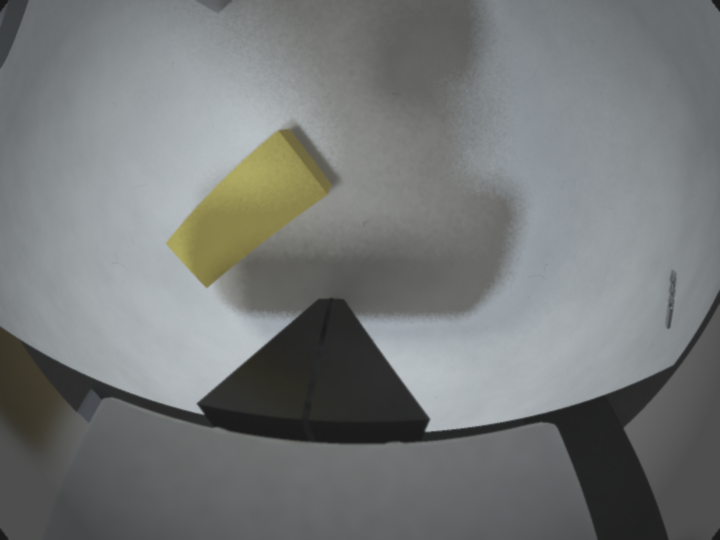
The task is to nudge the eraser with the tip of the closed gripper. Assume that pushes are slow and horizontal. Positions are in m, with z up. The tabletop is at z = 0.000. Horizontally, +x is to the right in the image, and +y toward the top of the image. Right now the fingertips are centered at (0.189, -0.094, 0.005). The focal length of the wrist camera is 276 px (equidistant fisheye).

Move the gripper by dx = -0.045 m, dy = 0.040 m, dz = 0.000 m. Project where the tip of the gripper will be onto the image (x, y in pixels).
(203, 217)

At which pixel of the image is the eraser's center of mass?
(240, 213)

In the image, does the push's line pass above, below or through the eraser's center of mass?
Below it

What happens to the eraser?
It slides, and turns clockwise by about 45° (seen from above).
